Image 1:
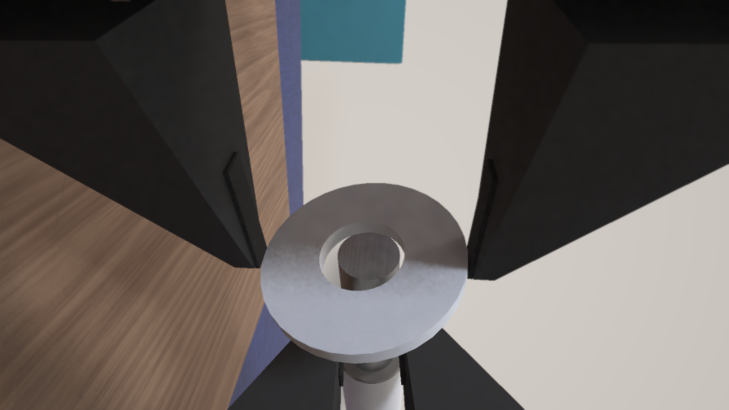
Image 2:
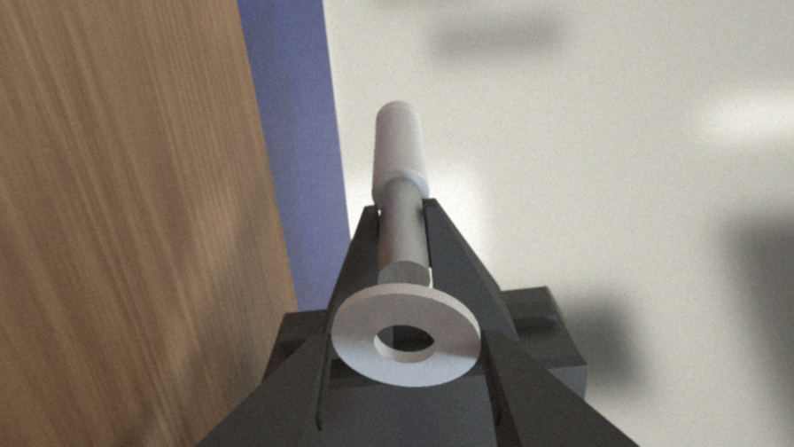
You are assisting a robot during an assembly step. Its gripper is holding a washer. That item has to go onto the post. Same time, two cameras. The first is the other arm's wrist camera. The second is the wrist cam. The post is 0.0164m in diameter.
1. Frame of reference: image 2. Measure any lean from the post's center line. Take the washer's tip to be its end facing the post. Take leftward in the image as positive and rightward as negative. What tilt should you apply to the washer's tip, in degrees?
7°
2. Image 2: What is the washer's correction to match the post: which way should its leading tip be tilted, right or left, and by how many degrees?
Left, 7 degrees
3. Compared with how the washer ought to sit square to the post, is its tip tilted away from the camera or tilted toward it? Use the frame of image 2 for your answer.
Toward it
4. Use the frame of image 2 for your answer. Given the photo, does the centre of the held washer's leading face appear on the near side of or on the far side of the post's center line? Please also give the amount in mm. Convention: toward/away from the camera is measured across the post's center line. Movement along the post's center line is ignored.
11.9 mm to the far side
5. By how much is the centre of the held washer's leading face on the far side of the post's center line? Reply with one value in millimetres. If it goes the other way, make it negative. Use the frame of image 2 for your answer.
11.9
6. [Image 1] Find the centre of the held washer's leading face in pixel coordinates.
(364, 264)
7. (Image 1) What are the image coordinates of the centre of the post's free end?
(368, 254)
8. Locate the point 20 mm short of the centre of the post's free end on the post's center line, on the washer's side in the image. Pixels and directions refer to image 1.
(367, 197)
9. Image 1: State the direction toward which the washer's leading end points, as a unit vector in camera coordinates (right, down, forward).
[0.15, 0.69, 0.71]
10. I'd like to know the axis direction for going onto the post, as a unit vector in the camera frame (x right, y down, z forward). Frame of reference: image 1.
[0.03, 0.73, 0.68]
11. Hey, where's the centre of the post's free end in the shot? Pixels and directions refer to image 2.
(404, 280)
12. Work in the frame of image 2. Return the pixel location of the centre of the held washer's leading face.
(406, 333)
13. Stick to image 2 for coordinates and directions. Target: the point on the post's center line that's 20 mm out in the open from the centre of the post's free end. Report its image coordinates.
(406, 331)
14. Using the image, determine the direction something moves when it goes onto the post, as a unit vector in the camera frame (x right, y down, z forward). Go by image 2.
[-0.01, -0.57, 0.82]
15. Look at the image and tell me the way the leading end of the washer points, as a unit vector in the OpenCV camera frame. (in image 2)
[0.10, -0.62, 0.78]
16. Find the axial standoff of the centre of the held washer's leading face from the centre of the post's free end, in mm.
10.7
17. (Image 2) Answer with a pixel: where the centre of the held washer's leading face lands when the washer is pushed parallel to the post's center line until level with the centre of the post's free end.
(405, 308)
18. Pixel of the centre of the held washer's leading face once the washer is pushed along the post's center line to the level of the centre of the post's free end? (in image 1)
(365, 292)
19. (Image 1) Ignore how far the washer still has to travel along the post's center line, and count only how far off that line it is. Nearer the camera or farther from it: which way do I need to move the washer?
Farther from it.
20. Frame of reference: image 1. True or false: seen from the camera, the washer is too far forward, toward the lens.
True
